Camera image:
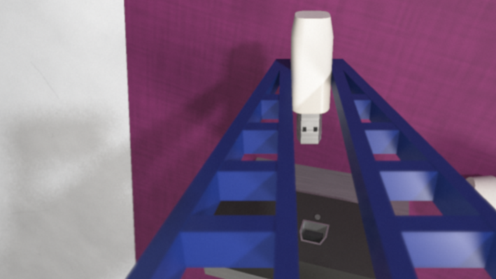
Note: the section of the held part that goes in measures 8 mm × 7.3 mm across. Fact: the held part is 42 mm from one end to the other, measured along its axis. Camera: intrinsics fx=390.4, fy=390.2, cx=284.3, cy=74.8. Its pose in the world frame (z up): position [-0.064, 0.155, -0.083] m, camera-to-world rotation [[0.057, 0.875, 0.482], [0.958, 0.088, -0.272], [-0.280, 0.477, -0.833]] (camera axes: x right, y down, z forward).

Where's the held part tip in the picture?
[308, 137]
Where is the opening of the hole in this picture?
[313, 232]
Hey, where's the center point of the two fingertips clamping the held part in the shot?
[309, 65]
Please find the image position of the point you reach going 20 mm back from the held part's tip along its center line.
[310, 83]
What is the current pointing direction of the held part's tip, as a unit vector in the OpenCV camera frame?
[0.00, 0.91, 0.42]
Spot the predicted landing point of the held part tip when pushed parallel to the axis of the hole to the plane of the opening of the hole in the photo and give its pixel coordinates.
[309, 207]
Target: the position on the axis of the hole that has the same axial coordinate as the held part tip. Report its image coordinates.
[313, 160]
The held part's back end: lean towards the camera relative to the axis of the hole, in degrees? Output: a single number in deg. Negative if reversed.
-5
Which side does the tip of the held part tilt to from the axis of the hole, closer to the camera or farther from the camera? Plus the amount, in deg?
5° closer
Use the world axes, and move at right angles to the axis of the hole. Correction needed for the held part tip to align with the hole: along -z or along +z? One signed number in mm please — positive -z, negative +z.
-10.3
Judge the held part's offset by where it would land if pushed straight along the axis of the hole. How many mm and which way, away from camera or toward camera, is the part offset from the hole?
11.0 mm away from the camera.
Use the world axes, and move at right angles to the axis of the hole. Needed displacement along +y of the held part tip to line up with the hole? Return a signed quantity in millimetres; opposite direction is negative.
4.0
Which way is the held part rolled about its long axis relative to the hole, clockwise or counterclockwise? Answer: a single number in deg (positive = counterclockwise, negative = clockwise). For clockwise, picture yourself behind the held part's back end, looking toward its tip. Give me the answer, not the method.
16
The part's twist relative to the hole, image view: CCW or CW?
CCW
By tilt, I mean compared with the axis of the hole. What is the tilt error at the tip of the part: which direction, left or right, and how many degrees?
Left, 2°
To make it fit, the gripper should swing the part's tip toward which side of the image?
Right
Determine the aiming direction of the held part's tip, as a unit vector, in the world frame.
[1.00, -0.03, 0.09]
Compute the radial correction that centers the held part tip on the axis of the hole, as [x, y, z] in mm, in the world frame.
[0.1, 4.0, 10.3]
